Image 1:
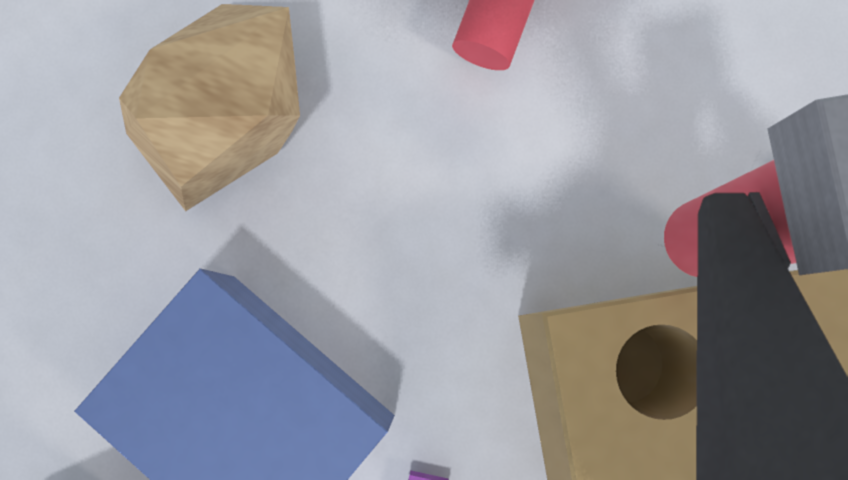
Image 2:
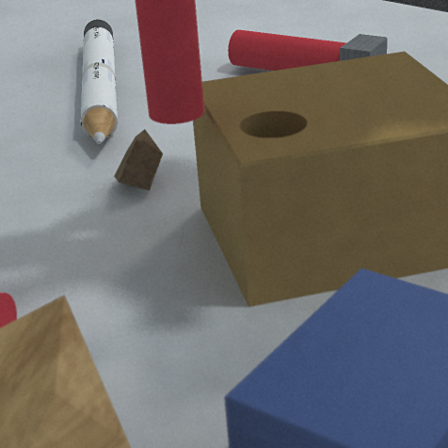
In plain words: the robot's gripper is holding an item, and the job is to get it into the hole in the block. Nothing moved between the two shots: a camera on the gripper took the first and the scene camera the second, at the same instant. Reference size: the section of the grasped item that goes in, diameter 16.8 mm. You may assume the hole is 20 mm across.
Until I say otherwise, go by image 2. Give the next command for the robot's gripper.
Shift the item 28.5 mm right and 7.4 mm toward the camera. Then guide it straight in.
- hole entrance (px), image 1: [662, 371]
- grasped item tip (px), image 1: [703, 238]
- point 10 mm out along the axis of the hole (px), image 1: [678, 375]
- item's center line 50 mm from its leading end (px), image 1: [821, 200]
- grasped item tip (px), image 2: [176, 112]
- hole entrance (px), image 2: [273, 124]
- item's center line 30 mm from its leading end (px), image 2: [166, 13]
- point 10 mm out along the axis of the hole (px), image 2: [272, 91]
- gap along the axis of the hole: 2.8 mm
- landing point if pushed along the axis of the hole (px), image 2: [177, 121]
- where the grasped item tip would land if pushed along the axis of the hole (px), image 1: [698, 239]
